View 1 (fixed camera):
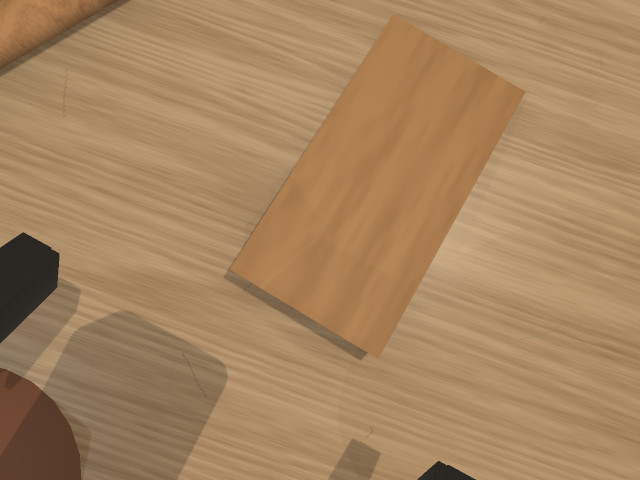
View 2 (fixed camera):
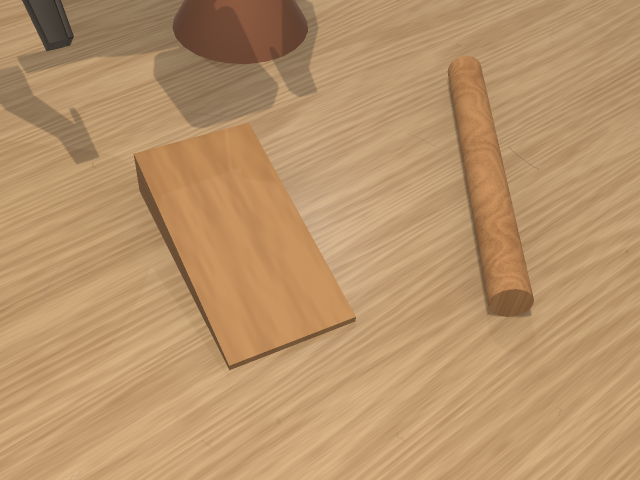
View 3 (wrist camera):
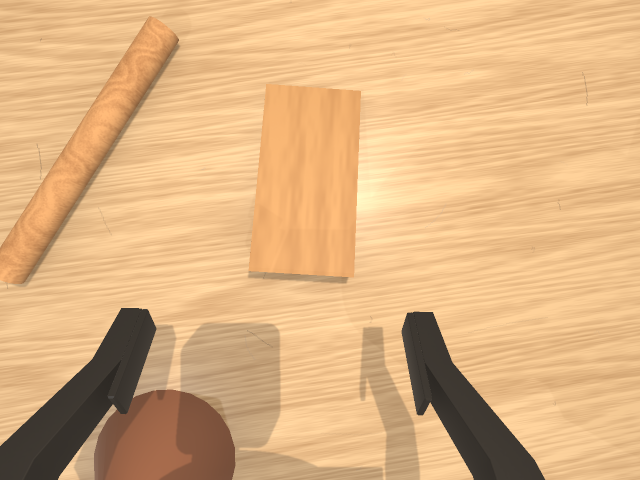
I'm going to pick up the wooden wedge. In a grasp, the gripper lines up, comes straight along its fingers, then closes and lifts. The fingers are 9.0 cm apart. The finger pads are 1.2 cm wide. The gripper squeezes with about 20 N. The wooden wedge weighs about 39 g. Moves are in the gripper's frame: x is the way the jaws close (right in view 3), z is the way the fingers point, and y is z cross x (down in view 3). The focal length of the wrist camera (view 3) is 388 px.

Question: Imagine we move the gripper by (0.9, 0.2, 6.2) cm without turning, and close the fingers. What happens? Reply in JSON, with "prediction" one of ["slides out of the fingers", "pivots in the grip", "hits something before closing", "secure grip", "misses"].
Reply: {"prediction": "misses"}

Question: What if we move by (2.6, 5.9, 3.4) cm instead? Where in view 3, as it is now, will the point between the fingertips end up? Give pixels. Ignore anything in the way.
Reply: (336, 330)

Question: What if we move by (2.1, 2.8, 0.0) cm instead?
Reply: (334, 359)

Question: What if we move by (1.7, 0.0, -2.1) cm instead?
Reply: (326, 374)

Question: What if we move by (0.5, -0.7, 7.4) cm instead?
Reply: (300, 184)

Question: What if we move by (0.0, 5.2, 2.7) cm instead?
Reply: (287, 336)

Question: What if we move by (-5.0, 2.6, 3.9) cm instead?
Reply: (181, 281)

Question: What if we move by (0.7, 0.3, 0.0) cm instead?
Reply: (300, 325)
